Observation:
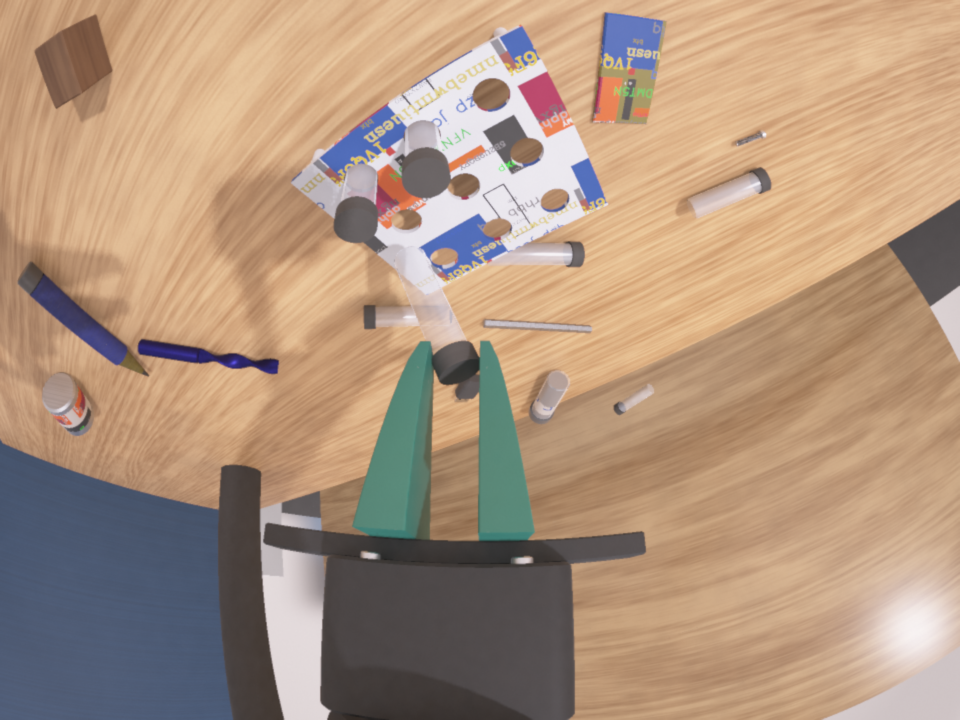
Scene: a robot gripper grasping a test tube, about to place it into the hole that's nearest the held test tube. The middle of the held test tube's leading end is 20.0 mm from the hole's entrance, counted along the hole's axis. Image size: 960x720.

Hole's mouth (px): (406, 221)
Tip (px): (408, 256)
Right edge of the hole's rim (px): (422, 220)
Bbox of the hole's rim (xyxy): [390, 209, 422, 233]
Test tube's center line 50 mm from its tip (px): (459, 369)
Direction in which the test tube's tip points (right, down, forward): [-0.40, -0.81, 0.43]
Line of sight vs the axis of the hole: 38°
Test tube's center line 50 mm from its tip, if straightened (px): (416, 375)
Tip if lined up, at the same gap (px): (407, 255)
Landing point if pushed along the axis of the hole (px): (407, 223)
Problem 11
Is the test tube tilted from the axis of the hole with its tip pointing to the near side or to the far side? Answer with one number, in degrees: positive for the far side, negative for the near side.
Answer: -2
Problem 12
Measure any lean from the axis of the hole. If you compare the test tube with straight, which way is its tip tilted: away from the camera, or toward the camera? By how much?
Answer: Toward the camera, 2 degrees
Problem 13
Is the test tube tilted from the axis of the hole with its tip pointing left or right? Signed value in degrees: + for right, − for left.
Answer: -15
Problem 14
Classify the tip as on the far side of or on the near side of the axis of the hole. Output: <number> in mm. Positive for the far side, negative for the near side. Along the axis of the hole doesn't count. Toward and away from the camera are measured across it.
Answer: +0.9
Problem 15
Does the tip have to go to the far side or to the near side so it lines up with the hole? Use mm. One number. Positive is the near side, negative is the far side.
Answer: +0.9
